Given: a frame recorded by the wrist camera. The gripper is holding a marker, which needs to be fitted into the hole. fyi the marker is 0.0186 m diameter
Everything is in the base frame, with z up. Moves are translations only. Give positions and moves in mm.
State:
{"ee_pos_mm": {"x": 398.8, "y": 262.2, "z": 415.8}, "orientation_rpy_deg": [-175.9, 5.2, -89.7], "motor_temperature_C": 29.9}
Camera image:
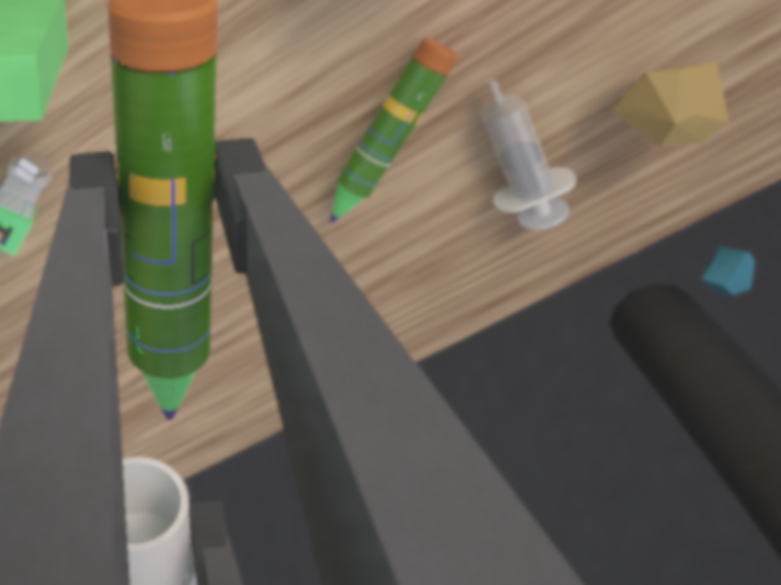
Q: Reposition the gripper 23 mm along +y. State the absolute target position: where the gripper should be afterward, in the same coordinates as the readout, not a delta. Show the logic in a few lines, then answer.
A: Now at {"x": 398.8, "y": 262.2, "z": 415.8}
Move by {"x": 0.0, "y": 23.0, "z": 0.0}
x: 398.8 + 0.0 = 398.8
y: 262.2 + 23.0 = 285.2
z: 415.8 + 0.0 = 415.8
=> {"x": 398.8, "y": 285.2, "z": 415.8}
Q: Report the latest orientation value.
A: [-175.9, 5.2, -89.7]
